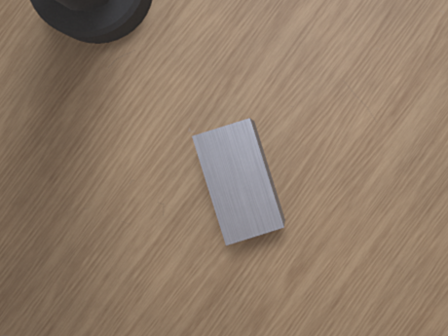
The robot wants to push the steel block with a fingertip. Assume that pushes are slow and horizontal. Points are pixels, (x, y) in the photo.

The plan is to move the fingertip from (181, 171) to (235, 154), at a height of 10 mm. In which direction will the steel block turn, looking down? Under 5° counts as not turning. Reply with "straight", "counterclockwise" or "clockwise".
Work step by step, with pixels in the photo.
In the photo, it goes mostly right.
The center of mass is at (240, 180).
The push's line passes above the center of mass.
Pushing right, above the center of mass, turns it clockwise.
Answer: clockwise
